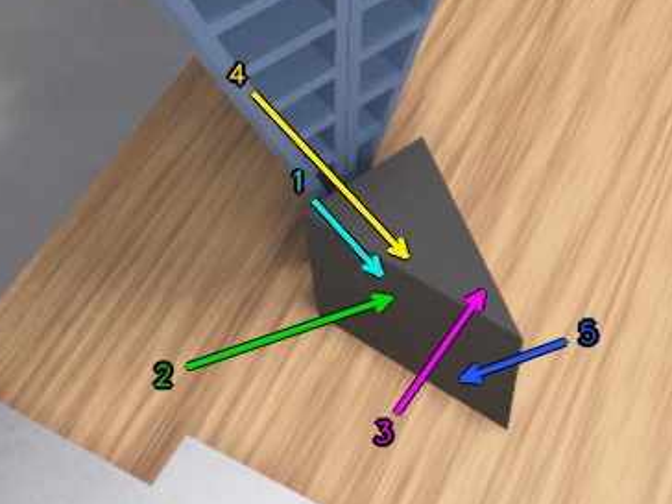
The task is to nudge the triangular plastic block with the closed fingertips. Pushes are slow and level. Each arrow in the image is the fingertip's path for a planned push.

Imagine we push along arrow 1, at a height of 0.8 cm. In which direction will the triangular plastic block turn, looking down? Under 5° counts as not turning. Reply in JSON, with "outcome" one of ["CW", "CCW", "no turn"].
{"outcome": "no turn"}
